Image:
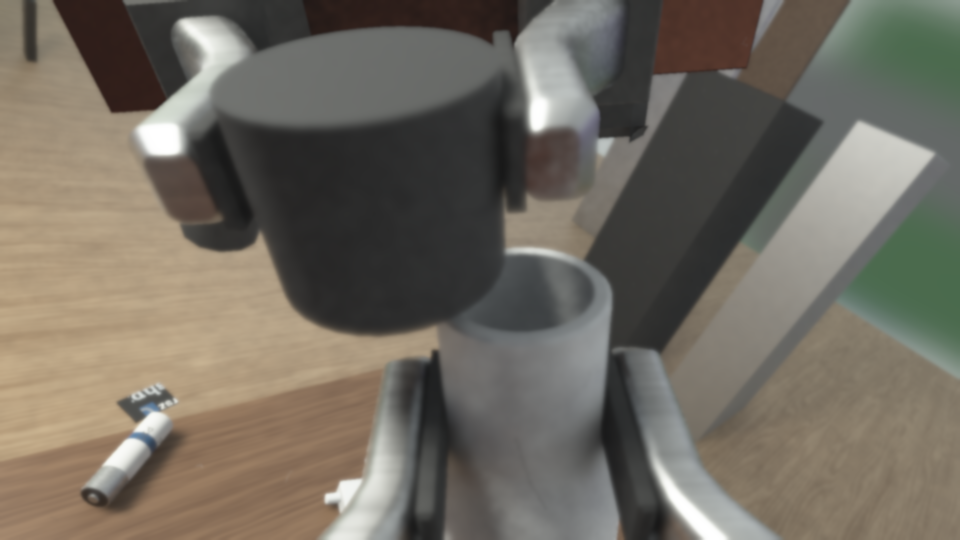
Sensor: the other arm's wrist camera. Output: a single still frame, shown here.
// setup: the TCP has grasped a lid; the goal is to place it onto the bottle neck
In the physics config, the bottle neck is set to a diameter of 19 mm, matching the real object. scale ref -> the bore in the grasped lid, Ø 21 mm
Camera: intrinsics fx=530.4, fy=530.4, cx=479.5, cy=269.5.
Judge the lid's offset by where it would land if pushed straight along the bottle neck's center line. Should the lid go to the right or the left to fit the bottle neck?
It should go to the right.
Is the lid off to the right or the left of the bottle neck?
It's off to the left.
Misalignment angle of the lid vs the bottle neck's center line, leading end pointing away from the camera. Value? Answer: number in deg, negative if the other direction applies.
8
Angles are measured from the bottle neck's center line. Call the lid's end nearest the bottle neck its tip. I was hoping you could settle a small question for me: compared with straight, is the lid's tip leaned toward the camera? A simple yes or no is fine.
No
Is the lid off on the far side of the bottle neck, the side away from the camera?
Yes
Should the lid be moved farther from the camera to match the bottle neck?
No
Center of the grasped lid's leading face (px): (395, 258)
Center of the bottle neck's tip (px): (521, 288)
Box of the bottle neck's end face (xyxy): [433, 246, 611, 343]
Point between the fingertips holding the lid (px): (364, 177)
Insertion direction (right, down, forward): [0.05, 0.86, 0.51]
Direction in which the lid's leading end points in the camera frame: [0.05, 0.78, 0.63]
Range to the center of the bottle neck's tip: 5.7 cm
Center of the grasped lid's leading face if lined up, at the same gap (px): (520, 259)
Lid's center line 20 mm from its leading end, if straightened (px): (365, 60)
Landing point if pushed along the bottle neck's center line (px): (400, 286)
